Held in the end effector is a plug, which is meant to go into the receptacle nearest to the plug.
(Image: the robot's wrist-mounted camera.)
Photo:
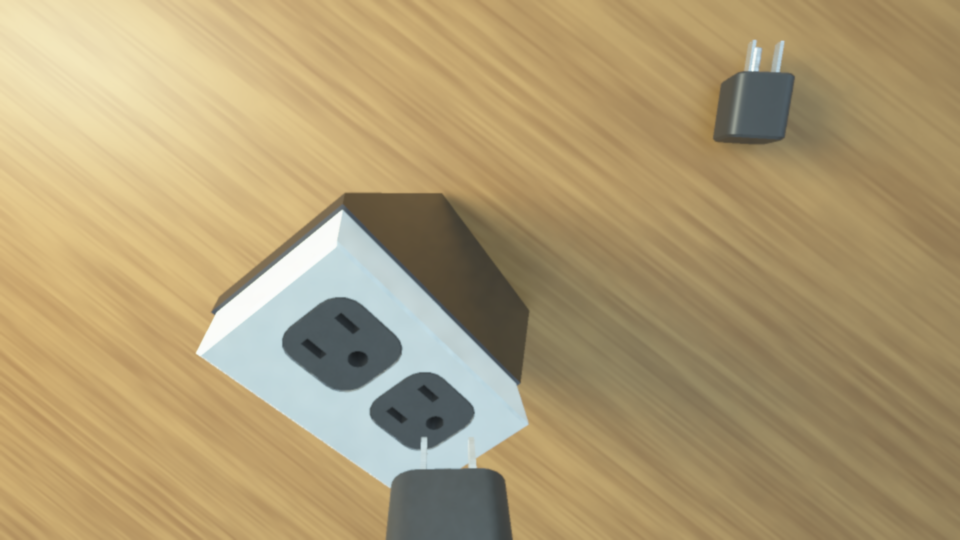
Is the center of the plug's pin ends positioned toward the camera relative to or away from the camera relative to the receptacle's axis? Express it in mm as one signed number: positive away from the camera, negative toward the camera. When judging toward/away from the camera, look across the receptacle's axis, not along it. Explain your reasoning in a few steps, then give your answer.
Tip at [447, 457], receptacle at [423, 413]
Gap along the axis ≈ 21.5 mm
Pushed straight in, it lands at [440, 403]
Its miss has a component of 7.2 px toward the camera
Scale that way ≈ 2.37 px/mm
Offset = 7.2 / 2.37 = 3.0 mm
Final answer: -3.0
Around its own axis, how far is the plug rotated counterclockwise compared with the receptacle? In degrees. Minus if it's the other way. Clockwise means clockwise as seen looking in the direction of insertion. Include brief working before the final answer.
Across its tip, its midline runs from [421, 458] to [472, 457]
Matched to the receptacle, that would run from [427, 469] to [467, 445]
So it's rolled about 39° clockwise
Final answer: -39
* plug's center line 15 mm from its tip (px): [448, 504]
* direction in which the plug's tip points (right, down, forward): [-0.05, -0.48, 0.87]
